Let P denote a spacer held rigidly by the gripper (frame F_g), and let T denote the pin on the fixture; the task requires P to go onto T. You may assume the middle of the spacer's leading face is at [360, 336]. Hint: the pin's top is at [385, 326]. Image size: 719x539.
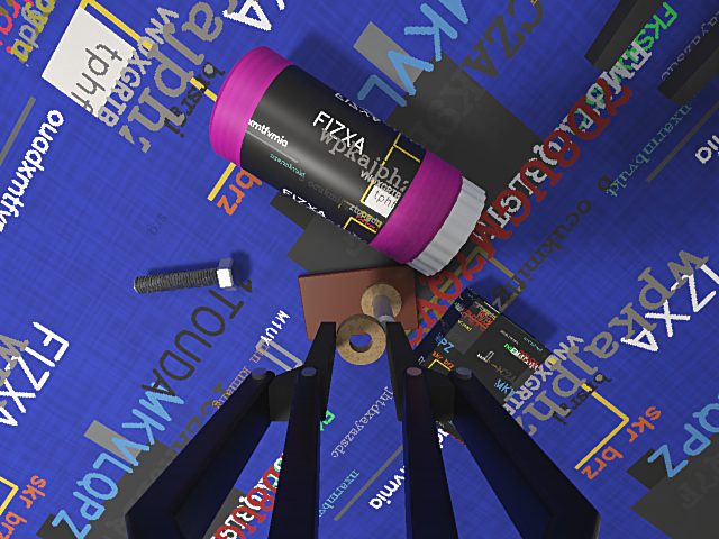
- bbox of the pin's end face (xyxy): [378, 320, 392, 332]
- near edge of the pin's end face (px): [385, 320]
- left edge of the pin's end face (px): [378, 327]
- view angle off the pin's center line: 22 degrees
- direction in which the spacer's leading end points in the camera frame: [-0.03, -0.24, 0.97]
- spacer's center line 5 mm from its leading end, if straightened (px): [360, 341]
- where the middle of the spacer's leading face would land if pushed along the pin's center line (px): [360, 333]
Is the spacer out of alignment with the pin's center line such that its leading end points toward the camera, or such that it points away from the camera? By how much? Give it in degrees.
1 degree toward
